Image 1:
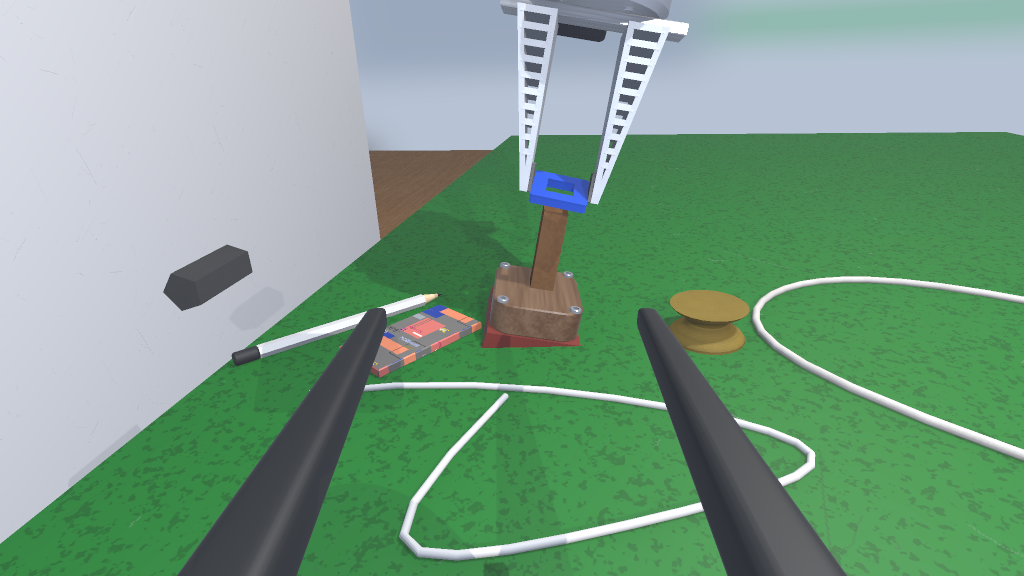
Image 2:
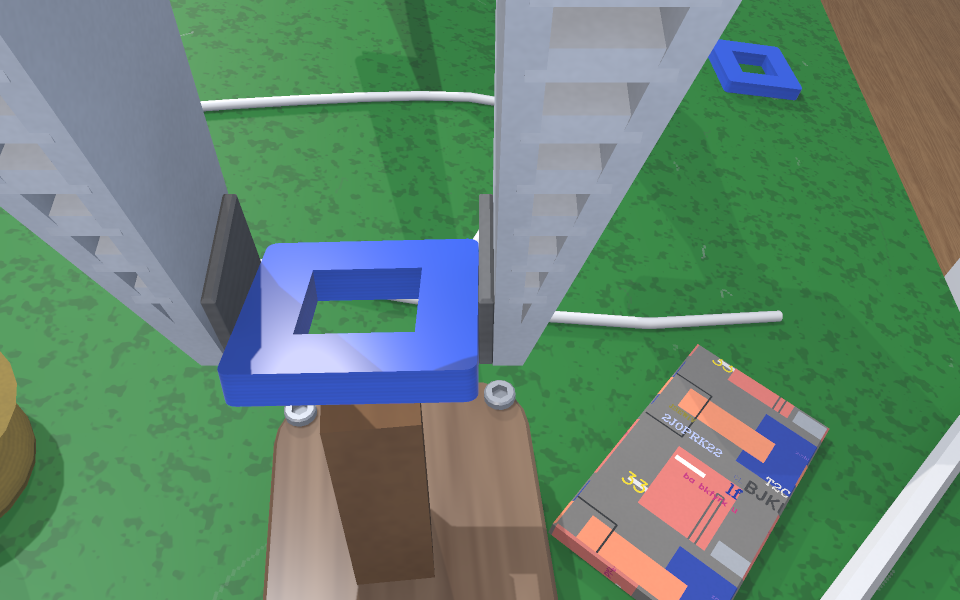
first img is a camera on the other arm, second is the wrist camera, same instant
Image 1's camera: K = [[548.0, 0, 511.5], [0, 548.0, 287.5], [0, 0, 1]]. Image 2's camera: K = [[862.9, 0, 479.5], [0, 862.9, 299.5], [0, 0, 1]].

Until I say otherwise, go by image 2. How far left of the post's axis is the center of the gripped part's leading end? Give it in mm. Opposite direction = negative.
-1

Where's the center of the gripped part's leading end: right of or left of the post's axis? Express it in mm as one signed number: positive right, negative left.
+1

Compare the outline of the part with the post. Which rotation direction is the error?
Clockwise

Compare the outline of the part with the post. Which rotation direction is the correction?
Counterclockwise

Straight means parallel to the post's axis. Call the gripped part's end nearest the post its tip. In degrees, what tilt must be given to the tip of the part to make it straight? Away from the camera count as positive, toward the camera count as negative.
+14.0°

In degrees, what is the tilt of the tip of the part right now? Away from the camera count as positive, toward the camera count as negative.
-14.0°

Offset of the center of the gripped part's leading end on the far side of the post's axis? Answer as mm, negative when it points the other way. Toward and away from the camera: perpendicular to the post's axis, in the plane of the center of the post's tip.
+3

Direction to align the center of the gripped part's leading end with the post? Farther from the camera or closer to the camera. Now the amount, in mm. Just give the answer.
closer, 3 mm
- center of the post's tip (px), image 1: [555, 209]
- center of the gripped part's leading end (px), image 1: [558, 195]
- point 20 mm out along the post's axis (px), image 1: [562, 176]
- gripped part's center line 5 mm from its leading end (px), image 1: [560, 187]
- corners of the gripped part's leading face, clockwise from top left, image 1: [534, 177], [586, 188], [584, 214], [528, 202]
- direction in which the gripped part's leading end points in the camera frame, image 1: [-0.15, 0.78, 0.60]
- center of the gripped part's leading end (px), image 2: [364, 331]
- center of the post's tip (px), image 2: [370, 388]
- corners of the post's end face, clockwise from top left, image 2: [322, 354], [416, 346], [421, 424], [319, 433]
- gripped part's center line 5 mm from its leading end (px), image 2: [361, 301]
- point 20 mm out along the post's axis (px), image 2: [355, 296]
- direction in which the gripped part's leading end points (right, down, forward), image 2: [0.03, 0.83, 0.55]
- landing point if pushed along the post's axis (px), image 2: [371, 370]
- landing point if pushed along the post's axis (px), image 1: [555, 210]

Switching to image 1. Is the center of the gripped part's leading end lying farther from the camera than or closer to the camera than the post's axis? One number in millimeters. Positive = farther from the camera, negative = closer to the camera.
-3

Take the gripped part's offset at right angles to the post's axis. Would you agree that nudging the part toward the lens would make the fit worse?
Yes

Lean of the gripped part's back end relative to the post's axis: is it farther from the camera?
no

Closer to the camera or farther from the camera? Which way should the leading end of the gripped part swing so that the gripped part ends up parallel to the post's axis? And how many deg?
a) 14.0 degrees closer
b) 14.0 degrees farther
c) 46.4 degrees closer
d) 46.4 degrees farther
a
